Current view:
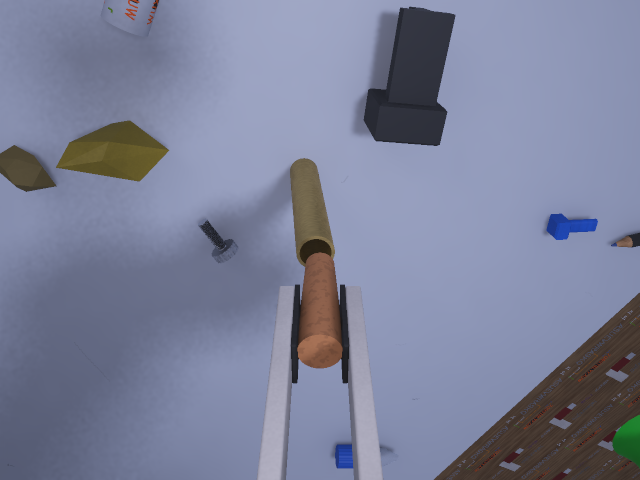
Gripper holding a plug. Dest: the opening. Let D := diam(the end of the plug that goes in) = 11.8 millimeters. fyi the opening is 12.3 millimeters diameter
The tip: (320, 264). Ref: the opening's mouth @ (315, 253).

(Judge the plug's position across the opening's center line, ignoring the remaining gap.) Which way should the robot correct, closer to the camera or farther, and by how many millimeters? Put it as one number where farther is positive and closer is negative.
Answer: +5.7 mm

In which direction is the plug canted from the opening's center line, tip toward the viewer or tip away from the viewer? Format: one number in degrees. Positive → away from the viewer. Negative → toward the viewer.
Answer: -1

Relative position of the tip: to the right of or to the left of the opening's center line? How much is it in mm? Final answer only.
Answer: Right, 0.9 mm

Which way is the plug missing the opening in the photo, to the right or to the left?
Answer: It's missing it to the right.

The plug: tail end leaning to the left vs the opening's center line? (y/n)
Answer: Yes

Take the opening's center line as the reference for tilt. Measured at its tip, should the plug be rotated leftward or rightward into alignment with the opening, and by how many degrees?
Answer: Leftward, 5°

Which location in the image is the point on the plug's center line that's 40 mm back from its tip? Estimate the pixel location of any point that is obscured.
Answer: (320, 345)

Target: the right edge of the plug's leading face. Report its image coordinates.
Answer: (334, 263)

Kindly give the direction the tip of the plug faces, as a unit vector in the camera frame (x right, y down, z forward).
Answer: [0.00, -0.52, 0.86]

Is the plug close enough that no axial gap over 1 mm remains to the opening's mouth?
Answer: No

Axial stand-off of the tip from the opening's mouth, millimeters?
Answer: 17.4 mm

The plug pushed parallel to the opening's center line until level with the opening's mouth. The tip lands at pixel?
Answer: (316, 239)
